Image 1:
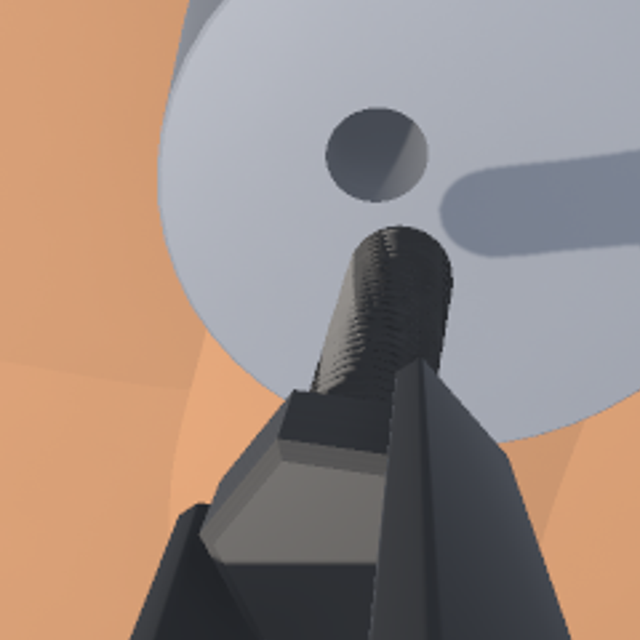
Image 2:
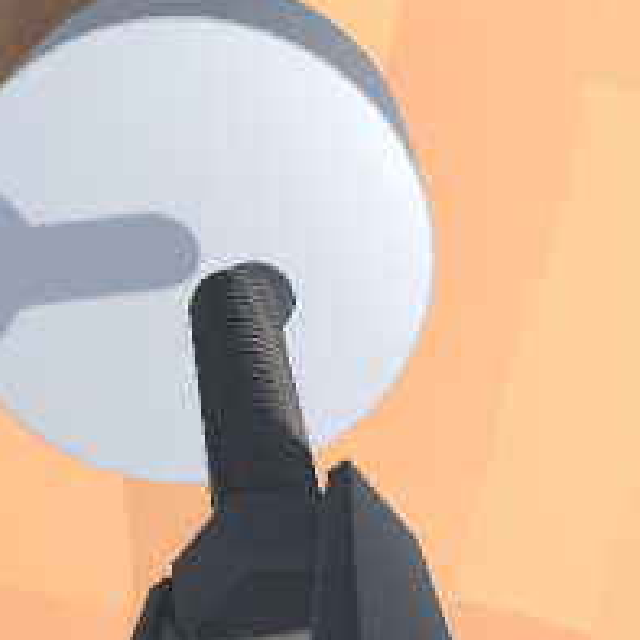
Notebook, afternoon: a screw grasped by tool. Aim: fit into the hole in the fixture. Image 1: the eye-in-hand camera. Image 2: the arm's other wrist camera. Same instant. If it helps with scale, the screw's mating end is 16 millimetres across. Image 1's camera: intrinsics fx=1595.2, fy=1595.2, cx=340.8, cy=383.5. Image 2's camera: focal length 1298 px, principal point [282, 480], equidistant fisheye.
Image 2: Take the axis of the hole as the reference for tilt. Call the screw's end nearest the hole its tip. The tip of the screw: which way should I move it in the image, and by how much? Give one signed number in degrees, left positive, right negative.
-8.1°
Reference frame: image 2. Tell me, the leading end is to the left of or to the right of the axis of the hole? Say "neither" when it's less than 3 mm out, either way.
left
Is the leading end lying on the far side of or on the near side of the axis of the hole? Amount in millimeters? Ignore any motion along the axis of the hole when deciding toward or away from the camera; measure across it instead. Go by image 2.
8.5 mm to the near side
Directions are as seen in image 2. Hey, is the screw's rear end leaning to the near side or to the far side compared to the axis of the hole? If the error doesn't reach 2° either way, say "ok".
far side
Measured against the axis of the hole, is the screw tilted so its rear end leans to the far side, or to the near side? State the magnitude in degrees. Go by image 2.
6.5° to the far side
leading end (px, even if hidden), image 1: [401, 273]
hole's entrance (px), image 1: [377, 155]
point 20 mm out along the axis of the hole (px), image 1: [381, 211]
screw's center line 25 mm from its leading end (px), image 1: [385, 338]
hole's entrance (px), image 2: [253, 300]
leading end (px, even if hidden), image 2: [232, 304]
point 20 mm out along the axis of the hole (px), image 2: [250, 342]
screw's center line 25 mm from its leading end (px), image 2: [245, 380]
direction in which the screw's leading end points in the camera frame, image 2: [-0.12, -0.61, 0.78]
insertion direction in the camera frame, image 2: [0.01, -0.51, 0.86]
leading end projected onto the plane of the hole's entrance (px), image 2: [237, 258]
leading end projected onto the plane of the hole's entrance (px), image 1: [395, 205]
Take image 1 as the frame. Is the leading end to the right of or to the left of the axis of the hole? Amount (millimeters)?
2.2 mm right
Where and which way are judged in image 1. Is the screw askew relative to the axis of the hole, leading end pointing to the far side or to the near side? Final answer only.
far side
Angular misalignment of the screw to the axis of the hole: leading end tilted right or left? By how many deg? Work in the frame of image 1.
6.7° right
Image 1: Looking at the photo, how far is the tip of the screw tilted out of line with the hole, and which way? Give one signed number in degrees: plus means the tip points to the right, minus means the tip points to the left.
6.7°
